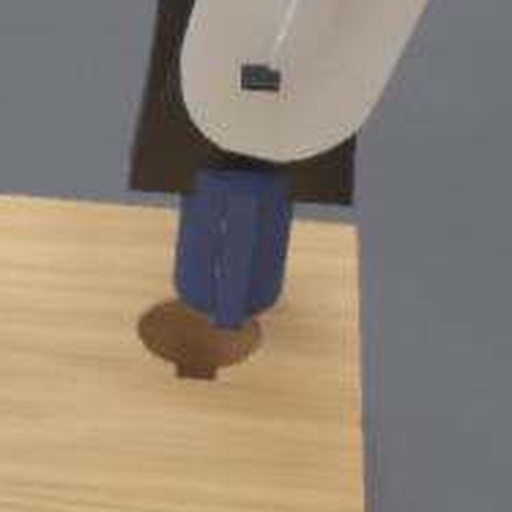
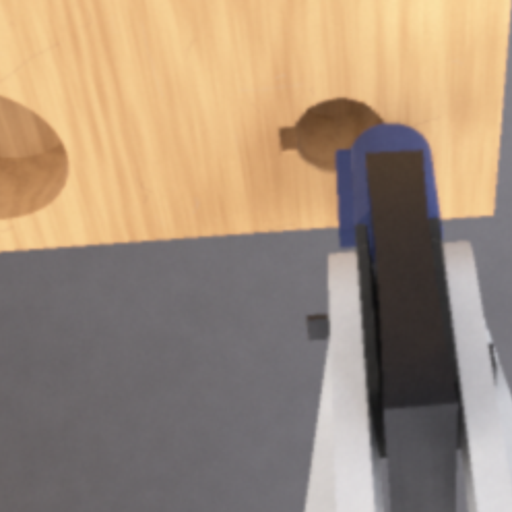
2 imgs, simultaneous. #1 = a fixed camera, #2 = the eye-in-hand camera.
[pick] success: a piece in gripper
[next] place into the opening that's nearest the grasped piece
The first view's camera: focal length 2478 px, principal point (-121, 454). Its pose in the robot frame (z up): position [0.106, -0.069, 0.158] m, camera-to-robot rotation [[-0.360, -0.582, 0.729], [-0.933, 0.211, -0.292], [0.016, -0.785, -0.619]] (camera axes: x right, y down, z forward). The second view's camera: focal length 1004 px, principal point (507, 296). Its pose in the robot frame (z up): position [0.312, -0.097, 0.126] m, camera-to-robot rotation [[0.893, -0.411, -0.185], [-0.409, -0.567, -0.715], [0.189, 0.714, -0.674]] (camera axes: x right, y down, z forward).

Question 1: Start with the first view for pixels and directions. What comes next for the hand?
Tilt the piece's back end 2.7° away from the camera, pivoting on its tip. Move the piece 2.2 mm left and 6.5 mm towards the camera. Then guide it straight in.
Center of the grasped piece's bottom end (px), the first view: (226, 286)
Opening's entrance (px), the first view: (198, 331)
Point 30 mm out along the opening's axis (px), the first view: (230, 57)
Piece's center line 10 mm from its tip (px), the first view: (237, 203)
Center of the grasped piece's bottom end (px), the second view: (390, 154)
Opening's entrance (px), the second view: (340, 137)
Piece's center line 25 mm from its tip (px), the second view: (404, 289)
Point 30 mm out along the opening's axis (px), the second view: (361, 302)
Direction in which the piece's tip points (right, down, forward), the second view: [-0.14, -0.72, 0.68]
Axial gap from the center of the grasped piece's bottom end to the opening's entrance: 1.2 mm
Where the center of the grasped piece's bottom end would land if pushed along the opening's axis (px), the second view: (389, 149)
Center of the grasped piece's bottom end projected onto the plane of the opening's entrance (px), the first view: (225, 296)
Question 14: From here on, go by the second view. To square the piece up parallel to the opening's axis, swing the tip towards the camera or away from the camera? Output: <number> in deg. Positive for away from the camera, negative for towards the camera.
-0.3
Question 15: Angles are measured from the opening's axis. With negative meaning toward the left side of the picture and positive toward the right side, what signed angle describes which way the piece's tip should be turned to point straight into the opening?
-2.7°
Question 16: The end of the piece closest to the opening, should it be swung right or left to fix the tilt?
It should be swung left.
